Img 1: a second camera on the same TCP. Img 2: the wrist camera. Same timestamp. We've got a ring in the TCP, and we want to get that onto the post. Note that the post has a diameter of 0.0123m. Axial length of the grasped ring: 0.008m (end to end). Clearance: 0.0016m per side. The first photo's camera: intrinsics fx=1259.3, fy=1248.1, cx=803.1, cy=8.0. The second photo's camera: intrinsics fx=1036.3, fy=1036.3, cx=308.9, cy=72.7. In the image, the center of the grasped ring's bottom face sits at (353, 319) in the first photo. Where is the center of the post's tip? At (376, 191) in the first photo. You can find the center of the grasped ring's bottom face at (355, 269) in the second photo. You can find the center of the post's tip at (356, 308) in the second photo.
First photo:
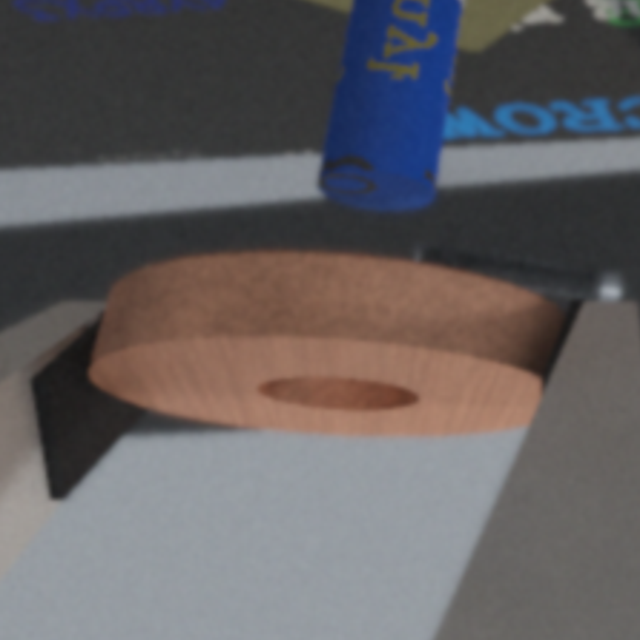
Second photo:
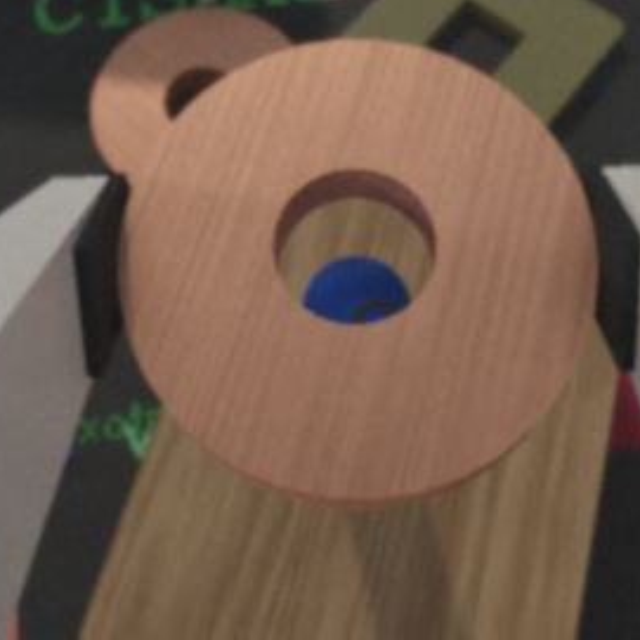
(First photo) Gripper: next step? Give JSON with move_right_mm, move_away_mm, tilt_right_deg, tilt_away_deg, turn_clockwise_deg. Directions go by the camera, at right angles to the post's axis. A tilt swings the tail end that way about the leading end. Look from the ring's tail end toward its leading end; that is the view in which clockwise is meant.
{"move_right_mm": 0.1, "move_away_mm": 0.3, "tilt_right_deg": 0, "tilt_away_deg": 0, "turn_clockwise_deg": 0}
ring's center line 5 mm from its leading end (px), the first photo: (344, 368)
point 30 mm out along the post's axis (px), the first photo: (326, 480)
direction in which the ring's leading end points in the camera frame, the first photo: [0.00, -0.87, 0.49]
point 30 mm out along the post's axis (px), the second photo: (353, 207)
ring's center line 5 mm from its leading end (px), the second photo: (354, 253)
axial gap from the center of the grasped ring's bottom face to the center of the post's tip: 14.2 mm
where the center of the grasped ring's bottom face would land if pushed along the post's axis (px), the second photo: (357, 311)
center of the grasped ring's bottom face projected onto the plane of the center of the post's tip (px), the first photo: (375, 189)
